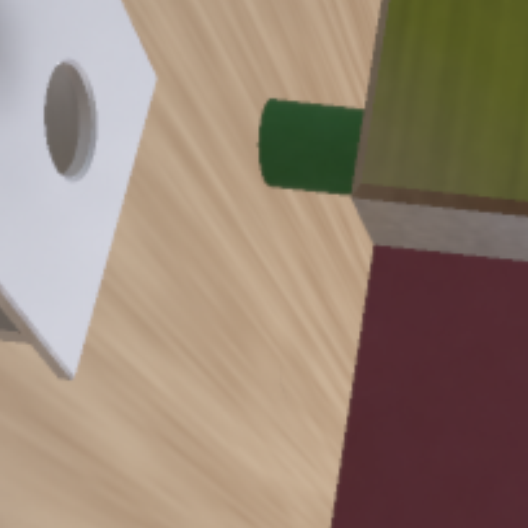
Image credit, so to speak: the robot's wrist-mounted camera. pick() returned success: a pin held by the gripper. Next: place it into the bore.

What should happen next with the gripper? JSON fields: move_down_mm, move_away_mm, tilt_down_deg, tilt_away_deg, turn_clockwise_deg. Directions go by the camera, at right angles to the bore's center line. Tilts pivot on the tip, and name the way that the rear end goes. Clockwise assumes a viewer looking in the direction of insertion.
{"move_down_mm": 0.1, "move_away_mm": 0.0, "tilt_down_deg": 0, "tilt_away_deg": 0, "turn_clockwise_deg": 0}
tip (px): (271, 143)
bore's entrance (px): (71, 121)
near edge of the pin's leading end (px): (258, 141)
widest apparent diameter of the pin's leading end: 88 px
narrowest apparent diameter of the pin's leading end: 26 px
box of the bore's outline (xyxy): [46, 63, 95, 178]
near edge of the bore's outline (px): (46, 118)
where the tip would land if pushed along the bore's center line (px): (71, 120)
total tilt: 0.1°
